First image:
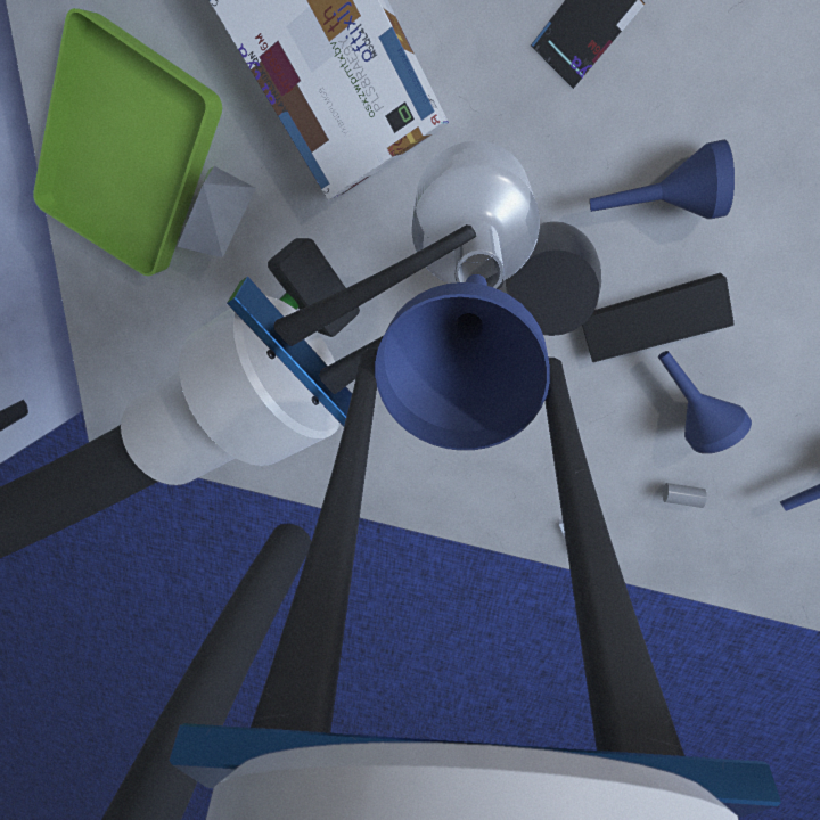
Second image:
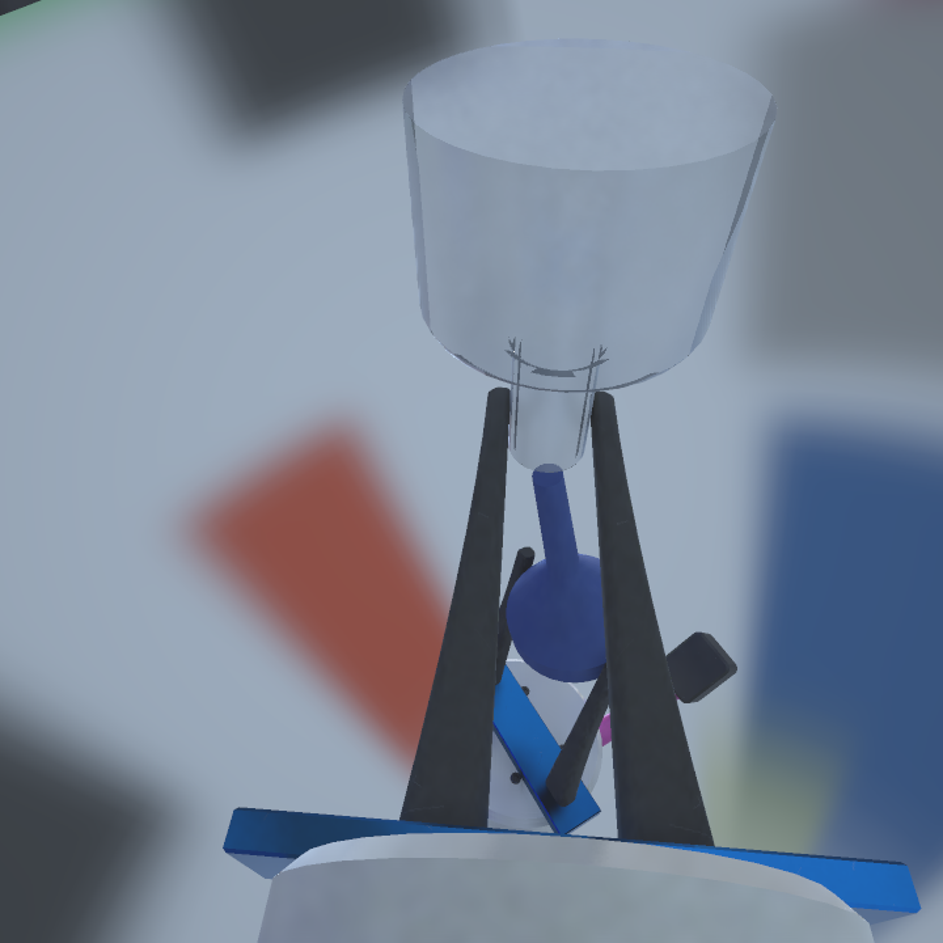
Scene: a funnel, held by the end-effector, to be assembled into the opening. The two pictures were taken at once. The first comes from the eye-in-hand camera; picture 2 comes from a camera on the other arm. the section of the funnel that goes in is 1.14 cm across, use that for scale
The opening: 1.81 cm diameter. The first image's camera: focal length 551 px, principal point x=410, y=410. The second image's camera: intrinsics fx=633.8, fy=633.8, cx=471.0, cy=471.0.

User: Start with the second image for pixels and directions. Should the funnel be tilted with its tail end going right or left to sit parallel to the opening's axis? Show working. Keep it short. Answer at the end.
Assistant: Tip at x=547, y=475
50 mm back along its center line: x=564, y=569
If it were straight, that would be at x=536, y=569
The difference has a component of 27.4 px right
At about 2.9 px/mm, that's 27.4 / 2.9 = 9.4 mm
Its tail end leans asin(9.4 / 50) = 11° that way, so its tip points left
So: left
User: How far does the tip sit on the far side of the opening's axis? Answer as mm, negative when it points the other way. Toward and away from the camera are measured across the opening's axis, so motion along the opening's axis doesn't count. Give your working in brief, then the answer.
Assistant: The second image: tip at x=547, y=475, opening at x=546, y=445
The first image: tip at x=475, y=284, opening at x=479, y=273
Let g be the gap along the axis, d the offset away from the second image's camera, and s the offset to the right in the second image
s ≈ 1.3 mm
In the second image it looks 8.6 mm out along the axis: 0.7 g - 0.71 d = 8.6
In the first image it looks -1.9 mm across the axis (right is positive): 0.88 d - 0.48 s = -1.9
Solving: g = 10.8 mm, d = -1.4 mm
So: -1.4
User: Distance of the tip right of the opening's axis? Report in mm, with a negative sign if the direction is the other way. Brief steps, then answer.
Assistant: Tip at x=547, y=475, opening at x=546, y=445
Gap along the axis ≈ 10.8 mm
Pushed straight in, it lands at x=550, y=449
Its miss has a component of 4.7 px right
Scale that way ≈ 3.62 px/mm
Offset = 4.7 / 3.62 = 1.3 mm
So: 1.3
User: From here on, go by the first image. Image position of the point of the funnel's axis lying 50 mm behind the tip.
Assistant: x=468, y=329
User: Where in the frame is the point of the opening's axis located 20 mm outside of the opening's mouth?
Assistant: x=481, y=295
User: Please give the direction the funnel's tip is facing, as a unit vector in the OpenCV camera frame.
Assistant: [0.15, -0.50, 0.85]
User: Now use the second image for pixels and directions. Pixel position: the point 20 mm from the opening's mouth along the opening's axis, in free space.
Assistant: x=541, y=491
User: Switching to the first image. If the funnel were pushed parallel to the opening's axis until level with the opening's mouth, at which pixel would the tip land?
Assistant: x=474, y=273
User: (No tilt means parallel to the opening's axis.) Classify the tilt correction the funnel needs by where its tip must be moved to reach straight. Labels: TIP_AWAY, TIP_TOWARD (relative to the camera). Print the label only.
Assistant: TIP_TOWARD
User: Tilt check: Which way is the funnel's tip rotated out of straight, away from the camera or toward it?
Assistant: The tip is rotated 10° away from the camera.
